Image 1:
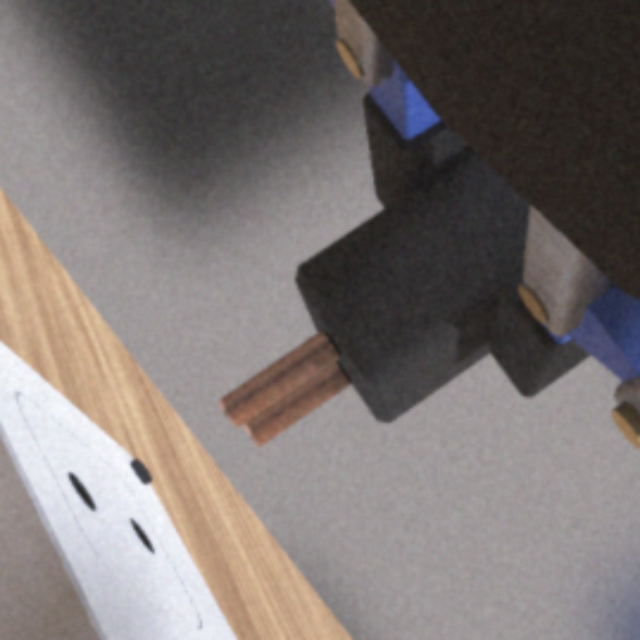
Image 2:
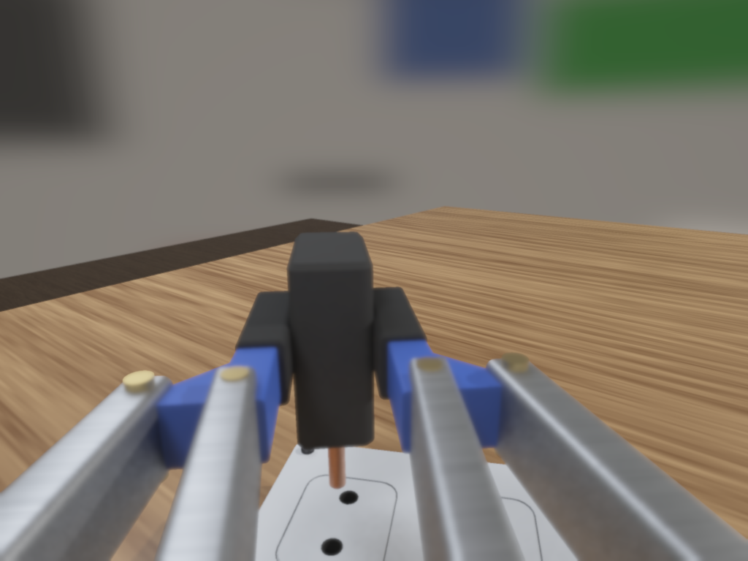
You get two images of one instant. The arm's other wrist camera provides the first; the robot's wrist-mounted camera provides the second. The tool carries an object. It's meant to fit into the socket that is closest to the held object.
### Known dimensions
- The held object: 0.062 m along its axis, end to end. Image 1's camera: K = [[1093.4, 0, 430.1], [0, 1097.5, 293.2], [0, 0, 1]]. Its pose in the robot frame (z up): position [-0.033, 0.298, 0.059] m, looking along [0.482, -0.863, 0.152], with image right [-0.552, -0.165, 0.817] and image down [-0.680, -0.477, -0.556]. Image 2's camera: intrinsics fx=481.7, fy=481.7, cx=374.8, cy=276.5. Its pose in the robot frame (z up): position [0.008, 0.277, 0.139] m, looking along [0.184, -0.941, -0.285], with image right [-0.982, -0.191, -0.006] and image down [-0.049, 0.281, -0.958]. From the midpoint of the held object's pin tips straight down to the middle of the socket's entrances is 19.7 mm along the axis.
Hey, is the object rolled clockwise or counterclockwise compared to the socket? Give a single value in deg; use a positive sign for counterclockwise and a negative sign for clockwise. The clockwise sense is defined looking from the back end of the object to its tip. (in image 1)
16.6
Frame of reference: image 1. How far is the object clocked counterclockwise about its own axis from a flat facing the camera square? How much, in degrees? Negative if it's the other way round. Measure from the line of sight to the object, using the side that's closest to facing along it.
-12.5
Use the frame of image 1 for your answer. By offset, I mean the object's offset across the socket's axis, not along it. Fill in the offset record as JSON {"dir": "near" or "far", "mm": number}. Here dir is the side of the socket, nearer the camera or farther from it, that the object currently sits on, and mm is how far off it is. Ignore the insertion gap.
{"dir": "far", "mm": 1.1}
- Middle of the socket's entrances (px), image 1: [114, 514]
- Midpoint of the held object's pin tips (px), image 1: [238, 426]
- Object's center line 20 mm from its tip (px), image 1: [361, 342]
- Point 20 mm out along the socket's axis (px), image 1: [242, 427]
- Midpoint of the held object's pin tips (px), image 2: [336, 461]
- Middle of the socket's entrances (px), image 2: [340, 520]
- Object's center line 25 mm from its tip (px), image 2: [334, 382]
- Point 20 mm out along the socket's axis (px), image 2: [339, 462]
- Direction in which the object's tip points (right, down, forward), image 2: [0.01, 0.96, 0.29]
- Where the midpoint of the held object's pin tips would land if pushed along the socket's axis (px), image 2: [338, 518]
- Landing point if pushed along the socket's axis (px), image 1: [113, 511]
